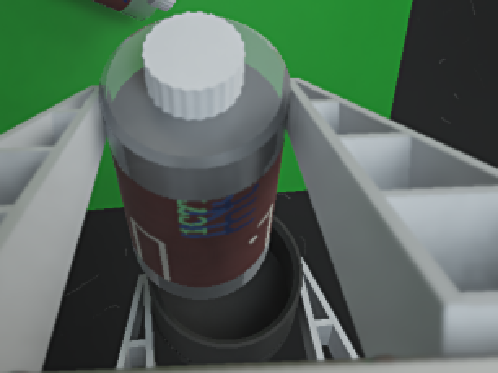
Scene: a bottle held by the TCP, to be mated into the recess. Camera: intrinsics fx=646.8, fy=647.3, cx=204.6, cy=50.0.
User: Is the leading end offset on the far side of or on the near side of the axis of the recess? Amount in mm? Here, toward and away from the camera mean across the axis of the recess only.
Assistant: 7.7 mm to the far side
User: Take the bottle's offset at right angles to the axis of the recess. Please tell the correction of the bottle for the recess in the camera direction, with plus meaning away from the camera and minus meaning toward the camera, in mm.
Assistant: -7.7 mm
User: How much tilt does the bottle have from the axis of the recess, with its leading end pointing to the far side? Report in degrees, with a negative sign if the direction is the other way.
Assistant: +2.7
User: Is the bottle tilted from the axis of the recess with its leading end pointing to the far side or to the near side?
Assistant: far side
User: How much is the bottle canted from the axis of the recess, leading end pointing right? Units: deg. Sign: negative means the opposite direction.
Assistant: +0.8
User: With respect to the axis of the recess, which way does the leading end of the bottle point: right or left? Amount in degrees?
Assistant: 0.8° right
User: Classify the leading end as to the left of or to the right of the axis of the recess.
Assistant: left
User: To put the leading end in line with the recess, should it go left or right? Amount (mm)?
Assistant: 9.1 mm right
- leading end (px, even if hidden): (200,232)
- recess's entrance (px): (225,266)
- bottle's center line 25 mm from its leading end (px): (199,200)
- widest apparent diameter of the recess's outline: 138 px
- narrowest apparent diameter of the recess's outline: 132 px
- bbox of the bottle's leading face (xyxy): [138, 177, 263, 295]
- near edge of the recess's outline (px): (224,337)
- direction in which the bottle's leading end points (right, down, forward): [0.01, 0.64, 0.77]
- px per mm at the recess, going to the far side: 2.6
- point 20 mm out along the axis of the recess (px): (226,241)
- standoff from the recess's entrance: 10.4 mm
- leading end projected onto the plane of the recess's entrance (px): (201,246)
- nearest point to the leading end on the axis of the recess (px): (225,253)
